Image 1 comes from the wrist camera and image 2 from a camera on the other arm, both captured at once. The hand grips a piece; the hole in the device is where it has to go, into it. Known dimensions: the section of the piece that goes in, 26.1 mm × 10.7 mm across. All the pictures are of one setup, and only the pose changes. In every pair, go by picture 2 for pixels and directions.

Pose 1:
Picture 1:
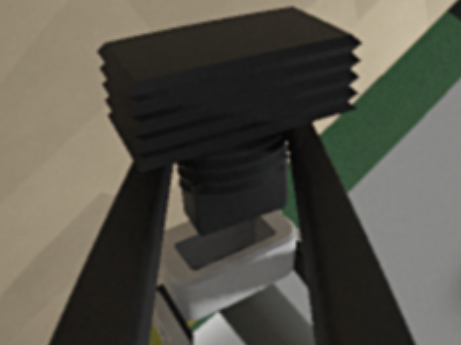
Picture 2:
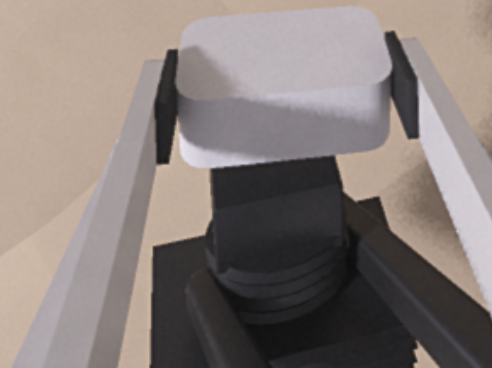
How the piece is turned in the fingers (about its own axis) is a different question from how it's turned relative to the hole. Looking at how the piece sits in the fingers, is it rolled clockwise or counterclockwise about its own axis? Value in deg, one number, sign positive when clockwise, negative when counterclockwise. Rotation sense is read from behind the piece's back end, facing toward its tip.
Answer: -26.0
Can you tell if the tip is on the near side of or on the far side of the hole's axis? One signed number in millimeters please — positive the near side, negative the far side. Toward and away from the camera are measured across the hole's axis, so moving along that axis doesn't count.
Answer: +1.6
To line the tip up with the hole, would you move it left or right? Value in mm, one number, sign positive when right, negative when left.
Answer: +2.5
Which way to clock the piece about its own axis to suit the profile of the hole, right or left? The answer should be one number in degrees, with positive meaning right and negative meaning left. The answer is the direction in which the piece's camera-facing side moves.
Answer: -5.8
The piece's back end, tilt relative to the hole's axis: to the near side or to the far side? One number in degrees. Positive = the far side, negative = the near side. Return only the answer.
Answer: +2.4
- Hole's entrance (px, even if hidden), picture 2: (286, 123)
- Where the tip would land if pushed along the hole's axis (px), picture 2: (274, 130)

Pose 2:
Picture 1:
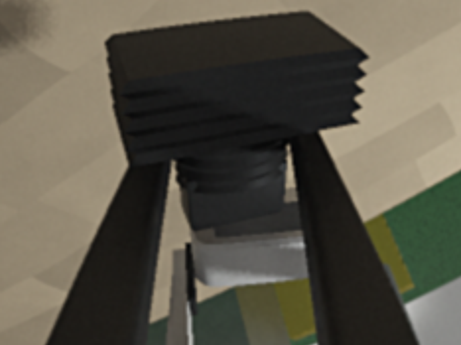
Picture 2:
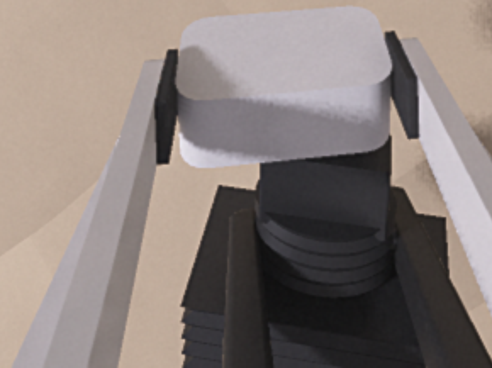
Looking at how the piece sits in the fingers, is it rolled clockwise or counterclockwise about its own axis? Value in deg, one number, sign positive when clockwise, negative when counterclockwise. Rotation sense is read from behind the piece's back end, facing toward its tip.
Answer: -18.8
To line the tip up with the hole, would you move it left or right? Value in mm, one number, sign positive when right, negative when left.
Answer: -8.3
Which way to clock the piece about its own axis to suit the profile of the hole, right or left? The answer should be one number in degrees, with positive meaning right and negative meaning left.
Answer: +14.0
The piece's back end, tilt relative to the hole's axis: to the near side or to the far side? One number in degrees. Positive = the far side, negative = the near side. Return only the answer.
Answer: -0.2
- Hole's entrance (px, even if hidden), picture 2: (286, 123)
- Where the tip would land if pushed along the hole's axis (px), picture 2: (327, 122)

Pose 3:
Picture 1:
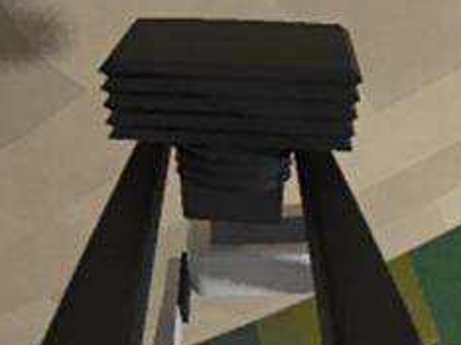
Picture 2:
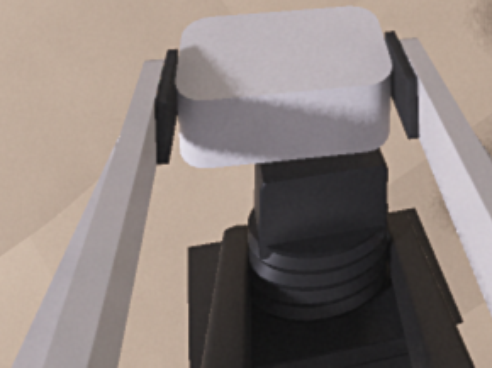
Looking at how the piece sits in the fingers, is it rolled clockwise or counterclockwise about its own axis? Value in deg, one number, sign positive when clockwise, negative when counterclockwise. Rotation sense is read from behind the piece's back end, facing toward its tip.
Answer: +5.4
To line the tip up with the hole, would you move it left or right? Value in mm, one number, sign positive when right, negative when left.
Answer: -6.8
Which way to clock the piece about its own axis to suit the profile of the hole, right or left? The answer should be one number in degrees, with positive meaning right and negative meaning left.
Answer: -5.4
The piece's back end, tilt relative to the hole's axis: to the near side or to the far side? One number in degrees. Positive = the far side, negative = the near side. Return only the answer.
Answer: -5.5
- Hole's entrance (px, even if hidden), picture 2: (286, 123)
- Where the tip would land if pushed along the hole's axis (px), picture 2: (320, 122)
